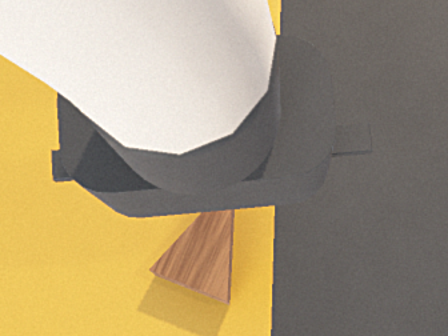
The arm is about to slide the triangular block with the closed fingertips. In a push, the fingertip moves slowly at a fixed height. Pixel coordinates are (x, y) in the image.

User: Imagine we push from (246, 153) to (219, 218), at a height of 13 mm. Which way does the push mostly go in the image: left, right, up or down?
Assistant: down

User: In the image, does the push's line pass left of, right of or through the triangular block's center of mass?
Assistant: Through it

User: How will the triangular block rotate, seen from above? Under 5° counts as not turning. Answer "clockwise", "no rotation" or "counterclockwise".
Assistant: no rotation
